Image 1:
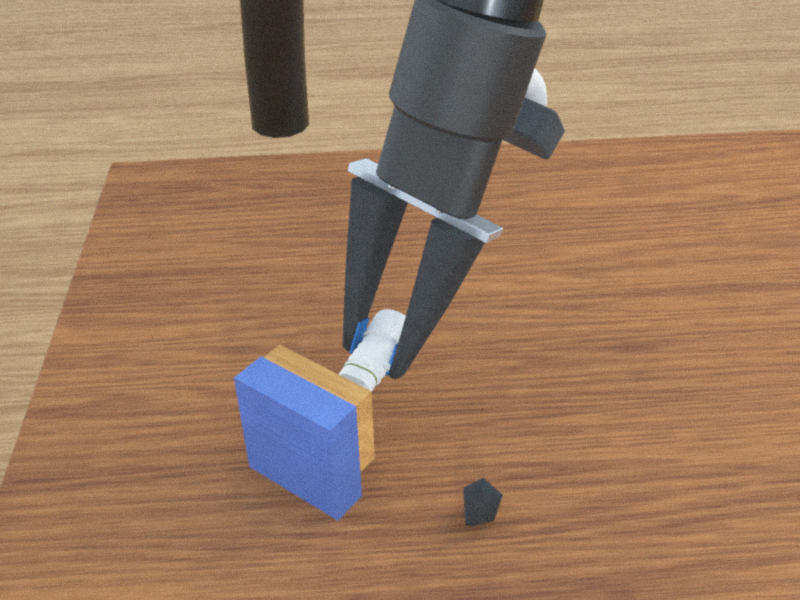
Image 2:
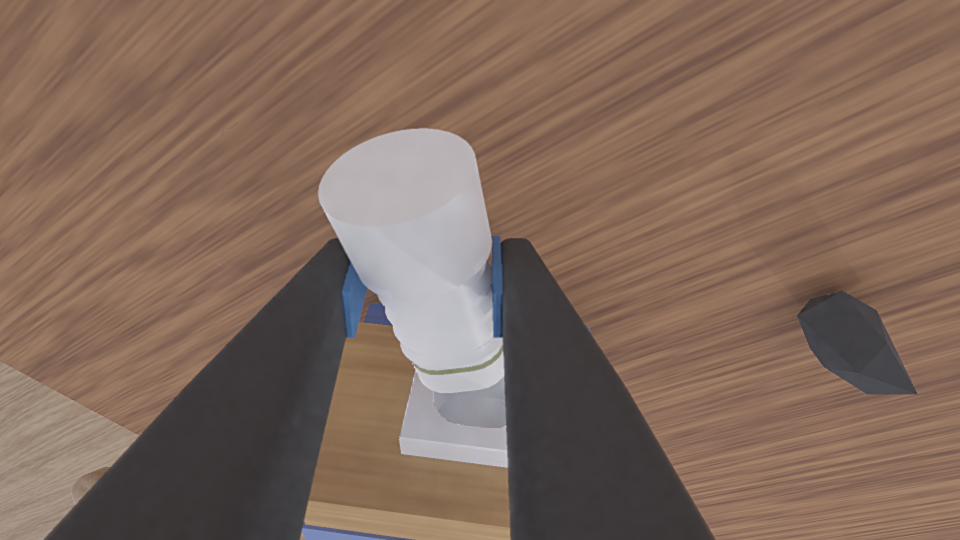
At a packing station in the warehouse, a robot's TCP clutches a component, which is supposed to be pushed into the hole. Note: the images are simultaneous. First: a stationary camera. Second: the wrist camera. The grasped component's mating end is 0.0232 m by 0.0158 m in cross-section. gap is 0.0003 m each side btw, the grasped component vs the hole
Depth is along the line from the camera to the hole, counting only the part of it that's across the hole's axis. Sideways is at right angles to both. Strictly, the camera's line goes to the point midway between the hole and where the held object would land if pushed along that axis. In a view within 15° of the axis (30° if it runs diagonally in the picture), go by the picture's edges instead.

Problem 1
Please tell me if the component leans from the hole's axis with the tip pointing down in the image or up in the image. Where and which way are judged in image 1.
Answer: down

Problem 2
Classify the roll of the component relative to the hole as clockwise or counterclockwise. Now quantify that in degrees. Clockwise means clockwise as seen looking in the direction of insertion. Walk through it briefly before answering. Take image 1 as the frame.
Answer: Across its tip, its midline runs from (337, 378) to (369, 391)
Matched to the hole, that would run from (337, 380) to (369, 390)
So it's rolled about 8° counterclockwise
Answer: 8° counterclockwise

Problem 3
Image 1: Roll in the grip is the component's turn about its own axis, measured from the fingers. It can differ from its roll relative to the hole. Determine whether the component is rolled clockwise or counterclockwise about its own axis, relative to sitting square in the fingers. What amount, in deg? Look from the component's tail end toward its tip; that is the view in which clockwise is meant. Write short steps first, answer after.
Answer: Across its tip, its midline runs from (337, 378) to (369, 391)
Square in the fingers, that would run from (337, 378) to (369, 392)
So it's rolled about 0°
Answer: 0°

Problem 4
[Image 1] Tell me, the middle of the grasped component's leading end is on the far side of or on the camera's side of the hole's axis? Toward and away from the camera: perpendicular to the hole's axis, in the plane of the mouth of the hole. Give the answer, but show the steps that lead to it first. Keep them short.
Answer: Image 1: tip at (353, 385), hole at (344, 400)
Image 2: tip at (464, 365), hole at (479, 397)
Let g be the gap along the axis, d the offset away from image 1's camera, and s the offset downward in image 1
s ≈ -3.1 mm
In image 1 it looks 10.6 mm out along the axis: 0.85 g - 0.53 d = 10.6
In image 2 it looks 7.6 mm out along the axis: 0.54 g + 0.75 d + 0.38 s = 7.6
Solving: g = 13.6 mm, d = 1.9 mm
Answer: far side

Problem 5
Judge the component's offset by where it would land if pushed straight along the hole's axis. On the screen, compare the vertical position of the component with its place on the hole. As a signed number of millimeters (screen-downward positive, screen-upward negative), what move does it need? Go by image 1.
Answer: +3.1 mm

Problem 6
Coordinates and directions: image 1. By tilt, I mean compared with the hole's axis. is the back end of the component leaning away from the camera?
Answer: yes

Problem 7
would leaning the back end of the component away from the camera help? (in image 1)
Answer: no
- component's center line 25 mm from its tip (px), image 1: (371, 360)
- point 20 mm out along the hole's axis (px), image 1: (364, 382)
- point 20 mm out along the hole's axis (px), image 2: (479, 352)
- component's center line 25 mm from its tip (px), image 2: (441, 299)
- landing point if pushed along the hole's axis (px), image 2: (465, 396)
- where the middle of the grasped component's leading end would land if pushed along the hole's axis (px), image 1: (339, 398)

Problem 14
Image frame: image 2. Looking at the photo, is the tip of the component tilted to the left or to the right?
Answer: To the right.
